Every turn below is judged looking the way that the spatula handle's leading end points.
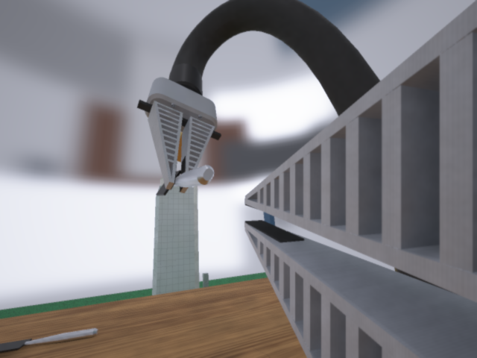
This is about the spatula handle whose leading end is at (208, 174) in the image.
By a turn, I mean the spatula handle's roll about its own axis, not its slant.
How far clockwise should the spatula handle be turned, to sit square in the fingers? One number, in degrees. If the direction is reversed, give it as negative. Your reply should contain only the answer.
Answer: 20
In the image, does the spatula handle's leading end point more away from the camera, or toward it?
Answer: Toward
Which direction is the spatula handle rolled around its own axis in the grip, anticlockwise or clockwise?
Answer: Anticlockwise
